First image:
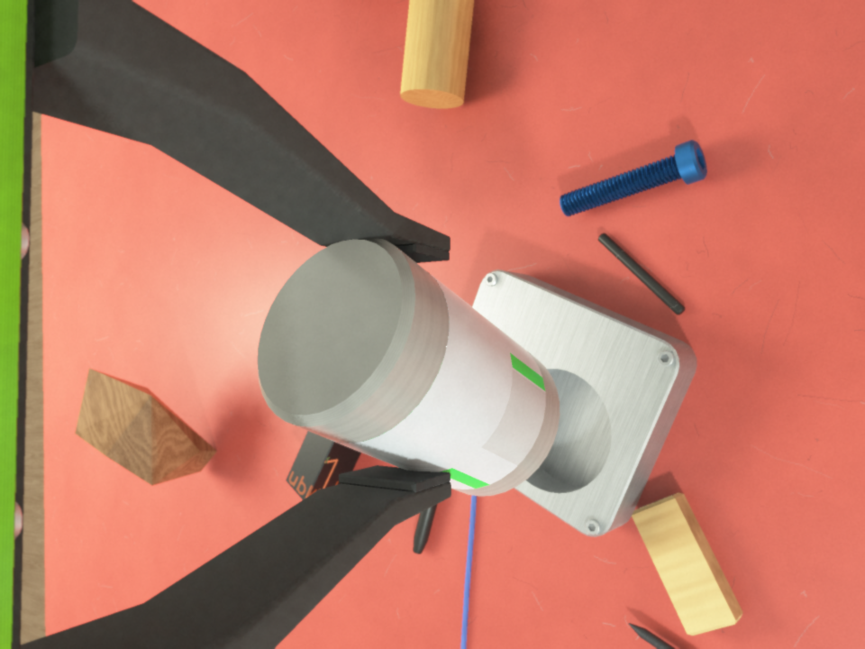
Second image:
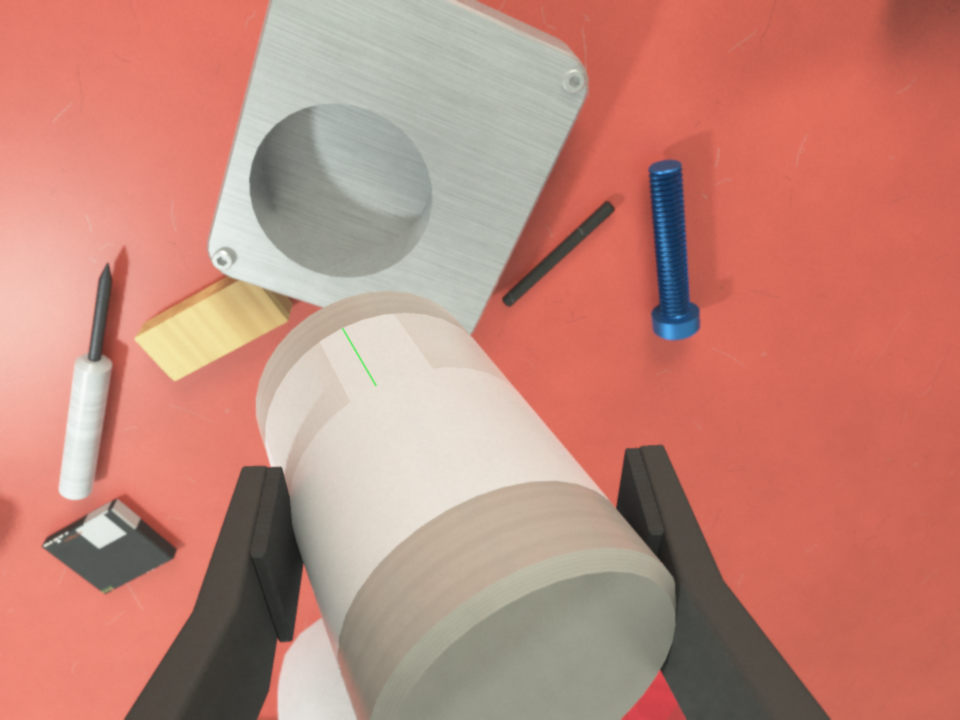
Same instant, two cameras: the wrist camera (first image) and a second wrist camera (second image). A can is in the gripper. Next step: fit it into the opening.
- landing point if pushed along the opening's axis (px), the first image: [590, 406]
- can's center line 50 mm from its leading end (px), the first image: [394, 363]
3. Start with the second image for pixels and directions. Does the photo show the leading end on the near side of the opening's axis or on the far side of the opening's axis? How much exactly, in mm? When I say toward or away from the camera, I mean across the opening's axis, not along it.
far side, 13 mm
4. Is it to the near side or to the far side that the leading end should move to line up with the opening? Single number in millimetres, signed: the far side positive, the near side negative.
-13
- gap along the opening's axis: 70 mm
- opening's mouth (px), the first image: [552, 430]
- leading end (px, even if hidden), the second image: [368, 388]
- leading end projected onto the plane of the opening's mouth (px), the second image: [384, 250]
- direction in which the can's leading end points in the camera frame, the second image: [-0.41, -0.50, 0.76]
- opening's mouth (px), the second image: [341, 196]
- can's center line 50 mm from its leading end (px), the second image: [463, 555]
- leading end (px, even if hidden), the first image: [492, 420]
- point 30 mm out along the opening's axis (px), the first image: [513, 437]
